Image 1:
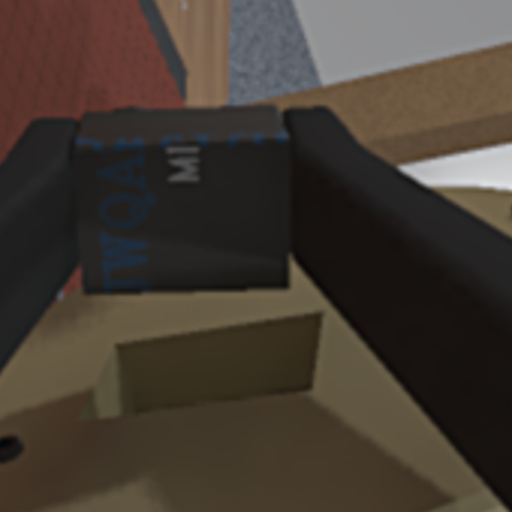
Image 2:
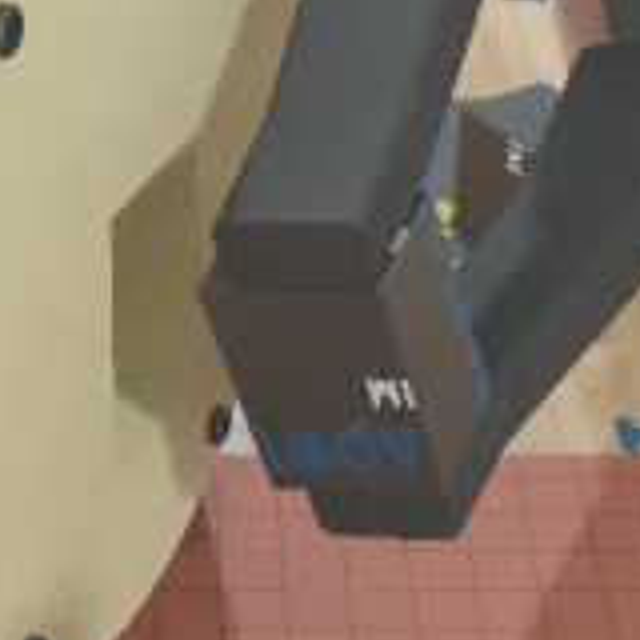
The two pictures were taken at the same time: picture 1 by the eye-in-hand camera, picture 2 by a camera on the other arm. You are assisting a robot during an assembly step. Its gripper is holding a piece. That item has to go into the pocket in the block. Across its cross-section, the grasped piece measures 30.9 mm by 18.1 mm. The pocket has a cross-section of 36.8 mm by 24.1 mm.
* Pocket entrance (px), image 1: [203, 364]
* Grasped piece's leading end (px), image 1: [184, 268]
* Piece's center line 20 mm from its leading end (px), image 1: [180, 148]
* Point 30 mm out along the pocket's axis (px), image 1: [148, 192]
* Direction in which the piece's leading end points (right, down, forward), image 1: [0.07, 0.94, 0.35]
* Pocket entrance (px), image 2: [154, 307]
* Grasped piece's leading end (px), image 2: [259, 343]
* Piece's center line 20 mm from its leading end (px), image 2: [410, 344]
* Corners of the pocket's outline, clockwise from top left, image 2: [195, 129], [194, 386], [115, 481], [110, 218]
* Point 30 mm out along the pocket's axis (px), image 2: [381, 363]
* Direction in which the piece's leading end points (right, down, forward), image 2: [-0.89, -0.08, 0.44]
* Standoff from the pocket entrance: 15.4 mm
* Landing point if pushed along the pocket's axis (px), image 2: [143, 314]
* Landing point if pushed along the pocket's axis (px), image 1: [211, 353]
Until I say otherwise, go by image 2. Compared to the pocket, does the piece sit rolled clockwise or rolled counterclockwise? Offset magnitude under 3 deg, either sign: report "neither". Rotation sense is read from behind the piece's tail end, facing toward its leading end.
Counterclockwise
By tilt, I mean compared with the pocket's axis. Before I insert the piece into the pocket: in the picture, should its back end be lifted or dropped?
Dropped
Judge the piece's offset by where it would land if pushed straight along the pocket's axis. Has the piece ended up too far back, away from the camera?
No
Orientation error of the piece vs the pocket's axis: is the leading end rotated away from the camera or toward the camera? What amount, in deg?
Away, 9 deg
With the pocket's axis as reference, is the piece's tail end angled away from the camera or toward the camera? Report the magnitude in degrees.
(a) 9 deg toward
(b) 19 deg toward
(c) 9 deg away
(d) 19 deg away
a
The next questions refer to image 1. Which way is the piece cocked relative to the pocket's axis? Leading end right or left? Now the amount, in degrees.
Left, 14 deg
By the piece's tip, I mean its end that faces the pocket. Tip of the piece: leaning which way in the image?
Left
